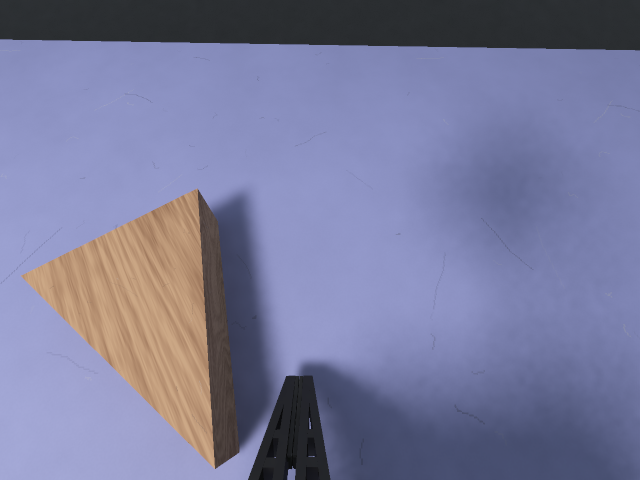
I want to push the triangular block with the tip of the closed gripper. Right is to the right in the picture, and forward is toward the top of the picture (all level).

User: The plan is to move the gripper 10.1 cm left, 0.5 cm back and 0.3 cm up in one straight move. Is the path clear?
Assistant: No.

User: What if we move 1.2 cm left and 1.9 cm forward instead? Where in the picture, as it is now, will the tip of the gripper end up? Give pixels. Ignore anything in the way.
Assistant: [274, 332]

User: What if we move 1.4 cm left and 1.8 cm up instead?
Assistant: [256, 378]

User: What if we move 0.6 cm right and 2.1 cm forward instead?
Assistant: [315, 329]
